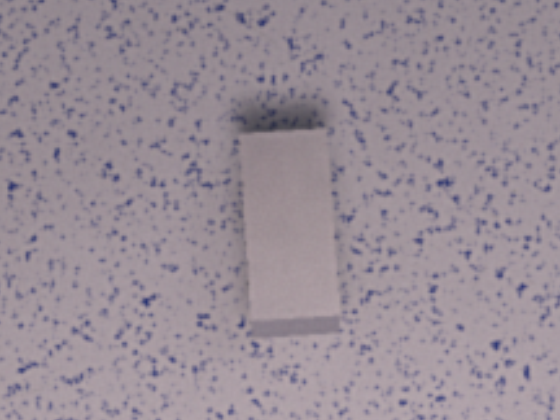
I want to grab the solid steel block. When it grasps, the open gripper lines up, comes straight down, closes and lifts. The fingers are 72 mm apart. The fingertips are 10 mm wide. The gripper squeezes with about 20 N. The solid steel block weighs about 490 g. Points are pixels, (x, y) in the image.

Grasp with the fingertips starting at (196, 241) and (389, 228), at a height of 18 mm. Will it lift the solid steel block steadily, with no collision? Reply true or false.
true
